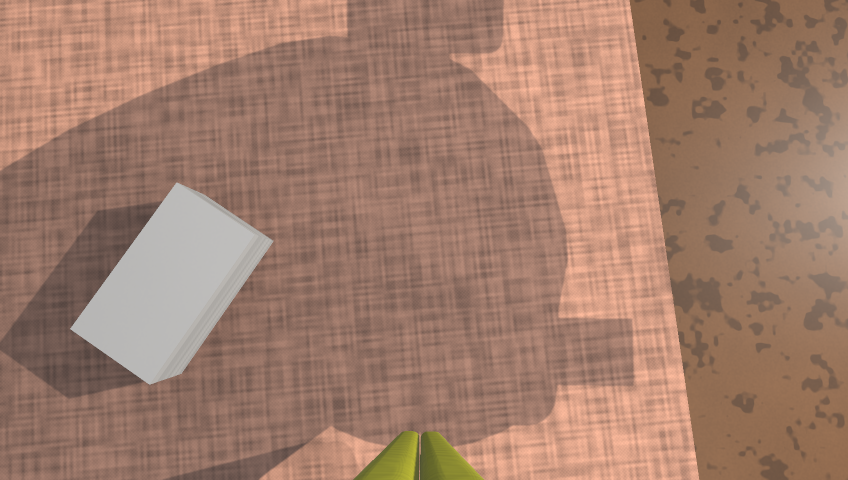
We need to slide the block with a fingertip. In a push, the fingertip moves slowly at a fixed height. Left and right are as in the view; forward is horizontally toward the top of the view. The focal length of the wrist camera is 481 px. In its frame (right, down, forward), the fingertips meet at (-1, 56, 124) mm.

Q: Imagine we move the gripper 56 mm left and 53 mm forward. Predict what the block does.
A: It slides, and turns counterclockwise by about 30° (seen from above).

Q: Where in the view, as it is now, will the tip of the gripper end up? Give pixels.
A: (212, 252)
